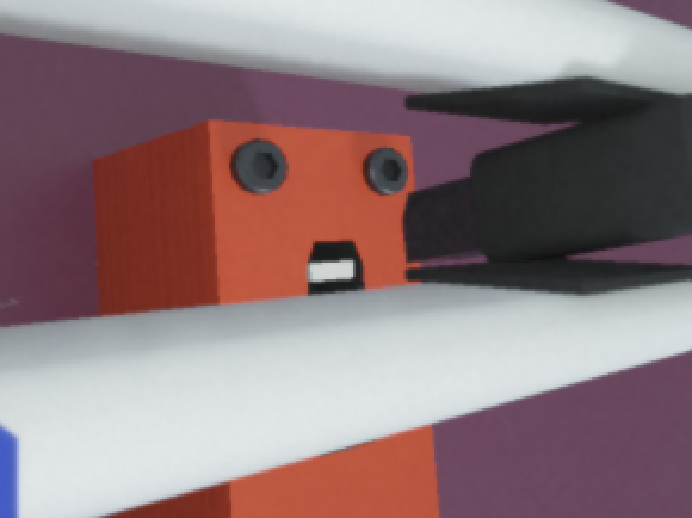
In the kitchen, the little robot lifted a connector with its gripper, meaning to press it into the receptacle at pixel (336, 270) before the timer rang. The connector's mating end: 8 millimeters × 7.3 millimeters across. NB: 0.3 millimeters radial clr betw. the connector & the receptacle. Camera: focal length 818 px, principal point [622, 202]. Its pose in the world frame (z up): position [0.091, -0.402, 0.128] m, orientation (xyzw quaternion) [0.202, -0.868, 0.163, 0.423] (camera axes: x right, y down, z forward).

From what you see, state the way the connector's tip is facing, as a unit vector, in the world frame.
[-0.02, 0.06, -1.00]
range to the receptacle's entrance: 11.5 cm
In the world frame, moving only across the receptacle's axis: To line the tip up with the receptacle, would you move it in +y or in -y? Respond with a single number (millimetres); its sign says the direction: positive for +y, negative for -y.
-0.5
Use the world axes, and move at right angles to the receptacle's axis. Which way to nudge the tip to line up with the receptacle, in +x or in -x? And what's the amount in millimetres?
-x, 7.5 mm
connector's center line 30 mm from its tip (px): [665, 173]
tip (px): [430, 227]
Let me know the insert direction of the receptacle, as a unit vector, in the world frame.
[0.00, 0.00, -1.00]
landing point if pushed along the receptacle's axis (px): [287, 248]
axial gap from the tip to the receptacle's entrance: 27.3 mm
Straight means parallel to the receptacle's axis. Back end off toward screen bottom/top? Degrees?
Toward screen top, 3°
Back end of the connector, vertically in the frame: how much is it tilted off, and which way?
3°, up
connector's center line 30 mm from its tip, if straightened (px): [665, 193]
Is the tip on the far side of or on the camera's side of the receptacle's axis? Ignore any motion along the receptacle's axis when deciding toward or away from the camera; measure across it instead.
camera's side
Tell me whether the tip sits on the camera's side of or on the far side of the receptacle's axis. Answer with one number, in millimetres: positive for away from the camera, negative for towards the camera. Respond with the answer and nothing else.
-6.6
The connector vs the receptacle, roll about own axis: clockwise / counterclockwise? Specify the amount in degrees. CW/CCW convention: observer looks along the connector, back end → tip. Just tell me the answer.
0 degrees
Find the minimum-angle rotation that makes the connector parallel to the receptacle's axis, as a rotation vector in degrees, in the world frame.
[-3, -1, 0]
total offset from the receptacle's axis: 7.5 mm
